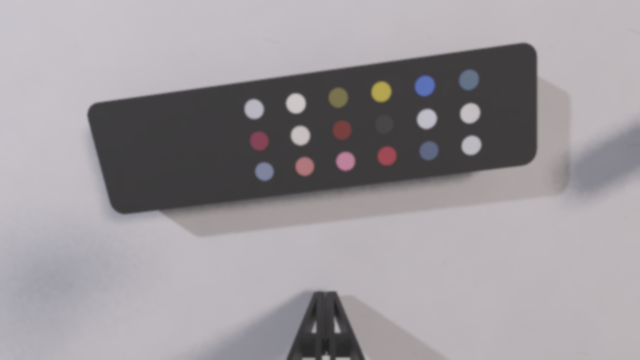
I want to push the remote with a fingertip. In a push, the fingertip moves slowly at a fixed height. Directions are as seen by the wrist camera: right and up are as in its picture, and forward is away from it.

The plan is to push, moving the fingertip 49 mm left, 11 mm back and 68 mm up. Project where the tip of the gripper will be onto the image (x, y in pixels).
(214, 154)

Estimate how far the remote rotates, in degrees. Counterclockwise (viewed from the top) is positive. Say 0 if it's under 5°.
-15

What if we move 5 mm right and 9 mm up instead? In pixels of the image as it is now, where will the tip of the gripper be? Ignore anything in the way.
(335, 281)
